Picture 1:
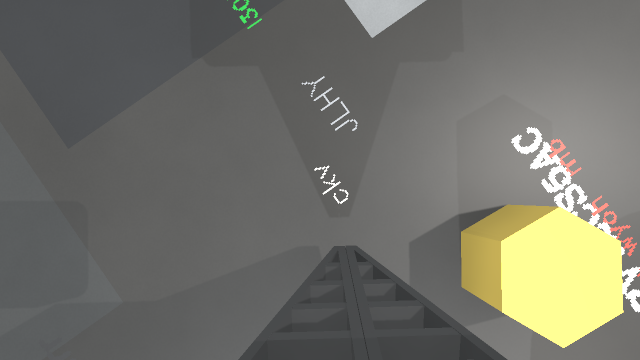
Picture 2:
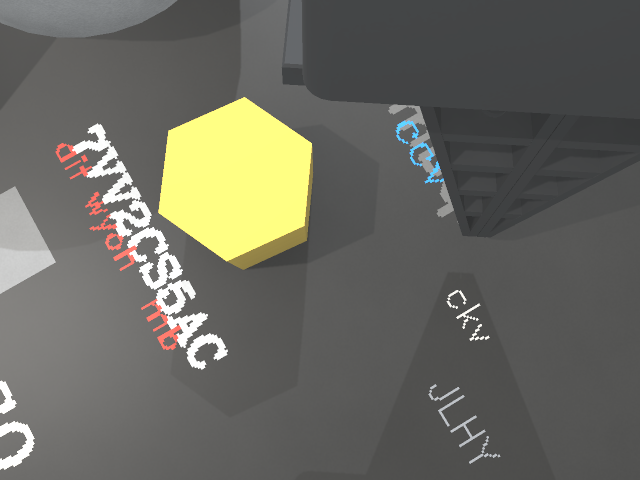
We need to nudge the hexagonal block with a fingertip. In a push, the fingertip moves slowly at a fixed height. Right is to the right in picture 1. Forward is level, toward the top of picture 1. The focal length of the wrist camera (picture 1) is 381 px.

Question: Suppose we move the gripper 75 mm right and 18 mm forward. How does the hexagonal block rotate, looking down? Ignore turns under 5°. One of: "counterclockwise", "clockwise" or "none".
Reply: clockwise
